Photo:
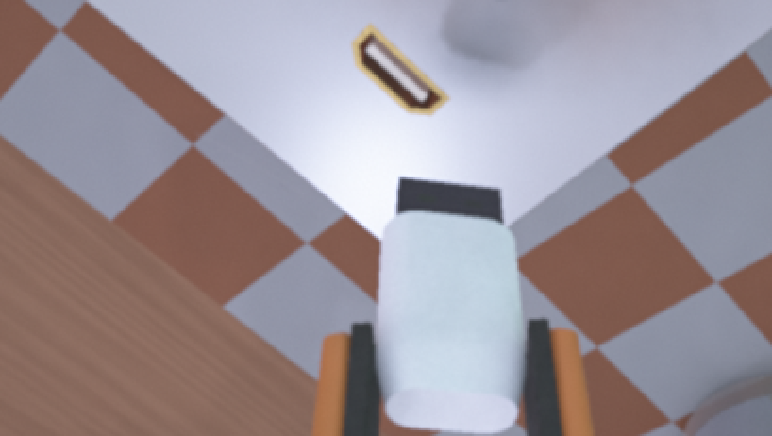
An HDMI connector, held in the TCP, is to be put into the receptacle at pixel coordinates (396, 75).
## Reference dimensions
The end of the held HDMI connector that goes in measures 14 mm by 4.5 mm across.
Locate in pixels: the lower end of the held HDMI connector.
(447, 193)

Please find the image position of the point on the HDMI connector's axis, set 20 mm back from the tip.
(449, 299)

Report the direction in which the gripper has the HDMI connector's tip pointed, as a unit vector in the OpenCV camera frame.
[-0.02, -0.72, 0.69]

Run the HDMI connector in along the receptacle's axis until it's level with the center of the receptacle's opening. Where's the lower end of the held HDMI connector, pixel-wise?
(458, 126)

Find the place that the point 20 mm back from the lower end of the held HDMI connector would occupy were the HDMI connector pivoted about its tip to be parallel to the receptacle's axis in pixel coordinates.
(432, 285)

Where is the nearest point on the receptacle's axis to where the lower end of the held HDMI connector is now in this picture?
(377, 139)

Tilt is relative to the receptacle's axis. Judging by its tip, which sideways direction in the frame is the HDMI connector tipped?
Left

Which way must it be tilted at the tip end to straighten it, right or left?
right

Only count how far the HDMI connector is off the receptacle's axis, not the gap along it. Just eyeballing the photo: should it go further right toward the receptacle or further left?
It should go further left.

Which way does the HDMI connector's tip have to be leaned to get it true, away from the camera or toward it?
Away

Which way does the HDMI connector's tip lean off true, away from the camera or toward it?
Toward

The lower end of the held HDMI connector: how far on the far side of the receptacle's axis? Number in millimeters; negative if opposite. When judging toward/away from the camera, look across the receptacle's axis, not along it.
5.8

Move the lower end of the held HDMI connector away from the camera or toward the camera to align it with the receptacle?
toward

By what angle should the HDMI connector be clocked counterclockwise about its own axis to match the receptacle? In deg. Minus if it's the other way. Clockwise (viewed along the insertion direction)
-35

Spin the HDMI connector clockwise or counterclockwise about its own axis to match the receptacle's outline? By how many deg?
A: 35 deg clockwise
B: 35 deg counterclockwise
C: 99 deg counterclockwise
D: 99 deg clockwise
A
